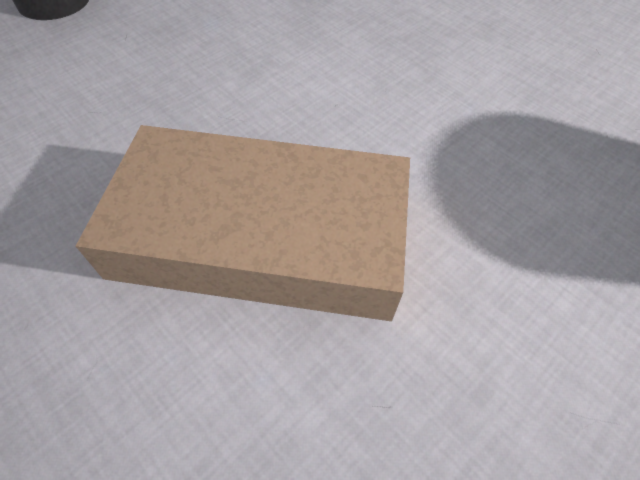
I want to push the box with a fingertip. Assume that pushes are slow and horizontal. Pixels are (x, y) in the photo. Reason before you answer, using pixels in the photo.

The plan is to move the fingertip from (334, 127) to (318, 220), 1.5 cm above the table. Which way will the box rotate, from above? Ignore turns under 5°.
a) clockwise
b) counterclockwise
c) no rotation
Center of mass: (259, 217)
Looking along the push, its line passes 2.6 cm left of the center of mass.
Pushing on the left turns it clockwise.
Answer: a
